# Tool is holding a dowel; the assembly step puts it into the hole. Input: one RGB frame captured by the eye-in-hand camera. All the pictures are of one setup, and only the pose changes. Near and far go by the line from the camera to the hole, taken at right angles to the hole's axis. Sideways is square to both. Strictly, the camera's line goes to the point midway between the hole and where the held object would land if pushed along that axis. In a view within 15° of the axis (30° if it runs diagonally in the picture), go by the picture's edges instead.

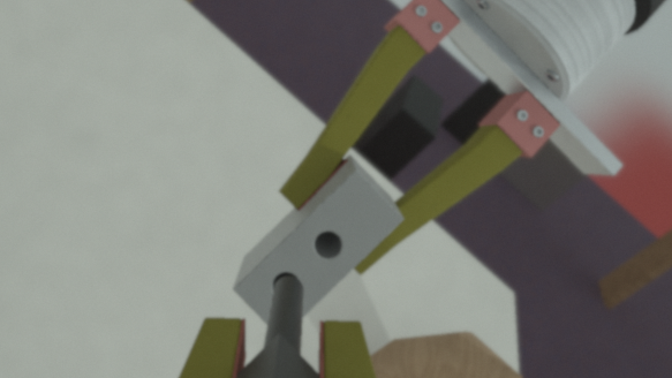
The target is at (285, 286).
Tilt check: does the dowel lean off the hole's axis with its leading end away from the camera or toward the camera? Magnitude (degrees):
0°

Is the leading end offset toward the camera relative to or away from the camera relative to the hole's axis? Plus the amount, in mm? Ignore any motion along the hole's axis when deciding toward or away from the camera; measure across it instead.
8.4 mm toward

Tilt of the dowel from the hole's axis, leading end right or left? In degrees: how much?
0°
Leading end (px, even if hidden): (288, 289)

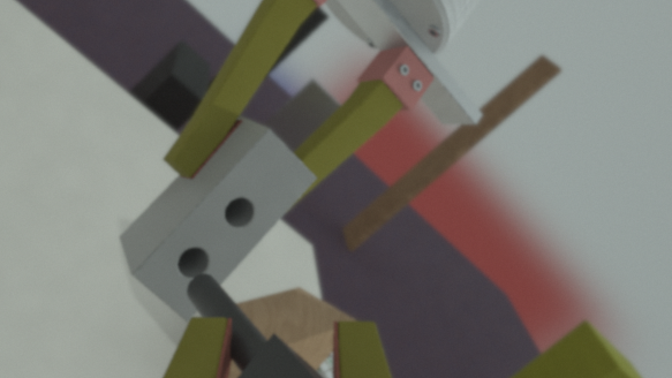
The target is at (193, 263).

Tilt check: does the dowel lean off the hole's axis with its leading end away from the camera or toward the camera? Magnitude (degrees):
2° toward

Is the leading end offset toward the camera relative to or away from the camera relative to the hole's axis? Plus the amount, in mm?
2.9 mm away

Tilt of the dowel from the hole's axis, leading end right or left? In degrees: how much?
4° left
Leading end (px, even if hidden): (201, 287)

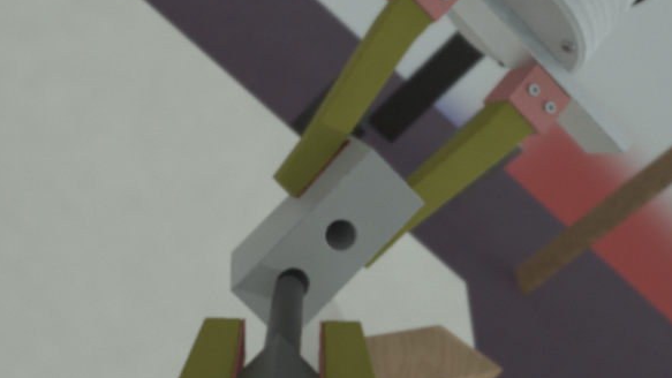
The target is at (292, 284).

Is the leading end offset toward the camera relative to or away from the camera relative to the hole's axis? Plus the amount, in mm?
0.9 mm away

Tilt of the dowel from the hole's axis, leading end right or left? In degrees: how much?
7° right
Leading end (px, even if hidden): (288, 289)

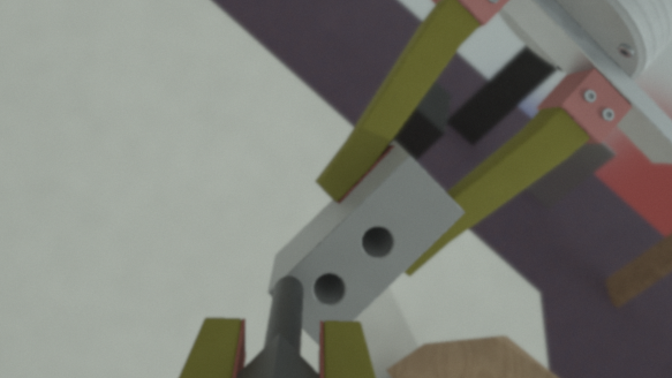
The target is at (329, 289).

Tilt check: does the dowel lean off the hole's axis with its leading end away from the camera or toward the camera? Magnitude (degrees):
0°

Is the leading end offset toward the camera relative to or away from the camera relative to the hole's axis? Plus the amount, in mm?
0.0 mm

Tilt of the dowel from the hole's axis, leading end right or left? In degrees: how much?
0°
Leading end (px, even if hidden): (288, 289)

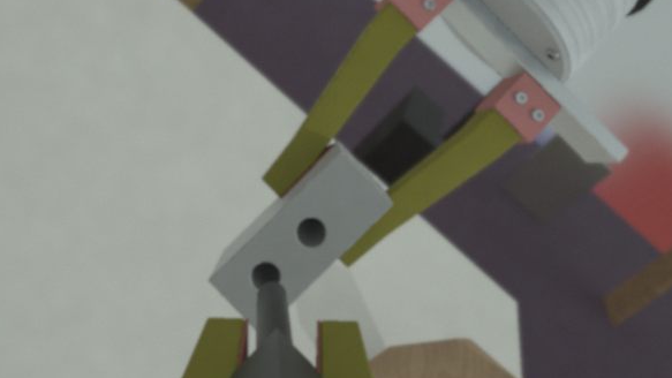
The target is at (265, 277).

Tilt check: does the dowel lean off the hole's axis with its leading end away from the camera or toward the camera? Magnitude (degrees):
2° away

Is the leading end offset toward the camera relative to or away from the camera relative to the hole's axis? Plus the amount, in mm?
0.6 mm away

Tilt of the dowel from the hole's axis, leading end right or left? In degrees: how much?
4° left
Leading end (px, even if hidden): (271, 295)

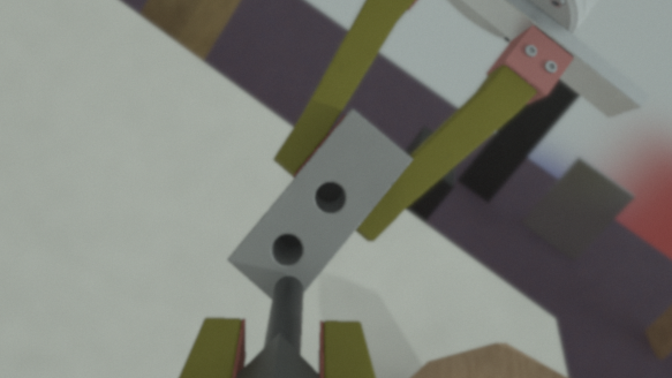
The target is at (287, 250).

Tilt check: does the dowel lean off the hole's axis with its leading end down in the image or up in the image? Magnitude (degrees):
7° up

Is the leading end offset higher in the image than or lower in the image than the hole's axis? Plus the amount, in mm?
10.0 mm lower

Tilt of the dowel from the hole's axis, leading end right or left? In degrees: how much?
1° left
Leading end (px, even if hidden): (288, 289)

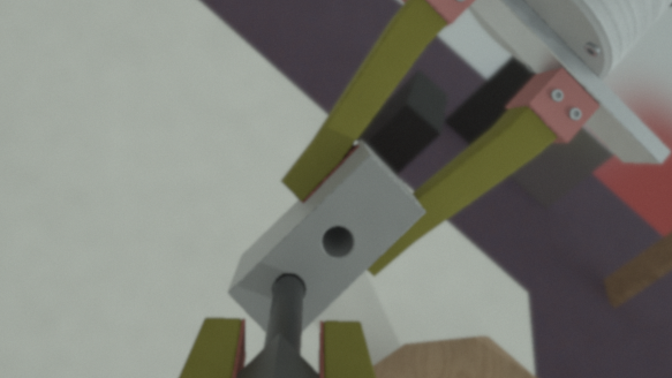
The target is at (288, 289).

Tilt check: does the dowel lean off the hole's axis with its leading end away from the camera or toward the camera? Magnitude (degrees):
0°

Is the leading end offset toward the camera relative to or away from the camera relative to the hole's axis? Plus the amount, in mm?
0.0 mm

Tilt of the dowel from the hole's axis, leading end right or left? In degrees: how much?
0°
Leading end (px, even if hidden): (288, 289)

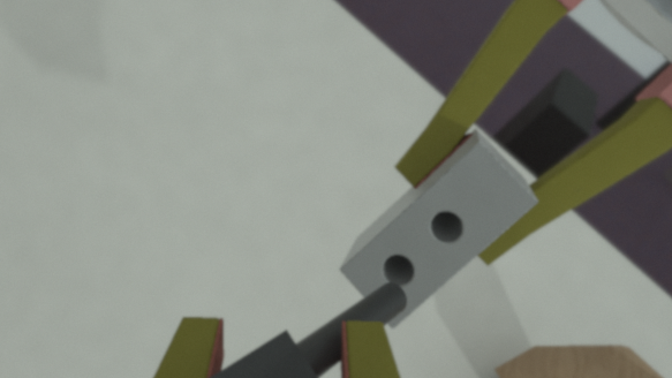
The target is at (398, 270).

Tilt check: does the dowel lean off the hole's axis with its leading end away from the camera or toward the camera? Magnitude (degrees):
6° toward

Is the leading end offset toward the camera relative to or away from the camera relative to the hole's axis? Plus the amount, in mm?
3.4 mm away

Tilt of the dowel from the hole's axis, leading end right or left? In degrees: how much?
19° right
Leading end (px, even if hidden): (394, 297)
